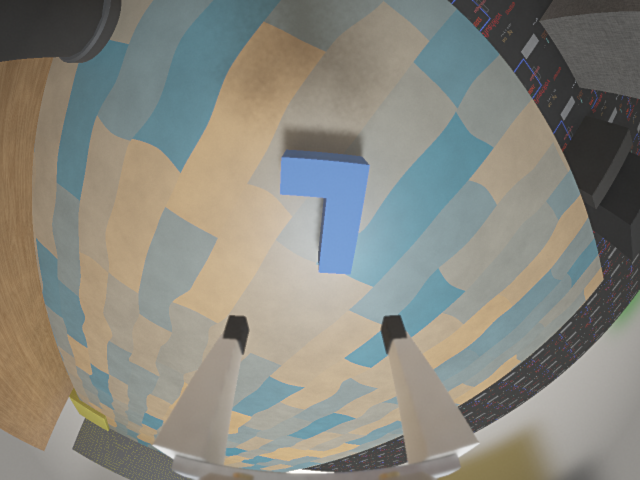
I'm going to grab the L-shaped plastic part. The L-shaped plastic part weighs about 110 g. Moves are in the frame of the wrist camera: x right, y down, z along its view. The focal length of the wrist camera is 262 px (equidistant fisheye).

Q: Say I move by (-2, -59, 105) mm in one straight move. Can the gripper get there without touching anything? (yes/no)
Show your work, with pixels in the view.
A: Path of the gripper's tip: (314, 324) to (314, 215)
Height above the table: 138 mm to 17 mm
After 106 mm, a finger hits the L-shaped plastic part at (361, 217).
Answer: no
